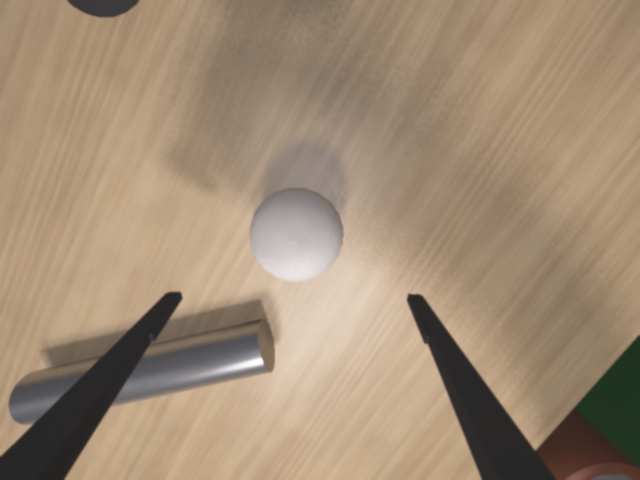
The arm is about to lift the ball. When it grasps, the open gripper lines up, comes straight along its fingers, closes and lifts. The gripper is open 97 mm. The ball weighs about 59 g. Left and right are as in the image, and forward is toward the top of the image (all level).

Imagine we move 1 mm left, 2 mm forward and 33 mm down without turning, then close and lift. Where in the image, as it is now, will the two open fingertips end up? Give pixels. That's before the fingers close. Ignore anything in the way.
(208, 265) and (386, 267)

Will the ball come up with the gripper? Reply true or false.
false

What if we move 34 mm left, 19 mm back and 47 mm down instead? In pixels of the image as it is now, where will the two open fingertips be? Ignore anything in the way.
(165, 292) and (325, 293)

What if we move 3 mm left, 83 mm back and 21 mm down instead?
(210, 416) and (381, 418)

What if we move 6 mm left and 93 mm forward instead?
(138, 53) and (407, 57)

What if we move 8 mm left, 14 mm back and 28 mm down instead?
(194, 298) and (374, 299)
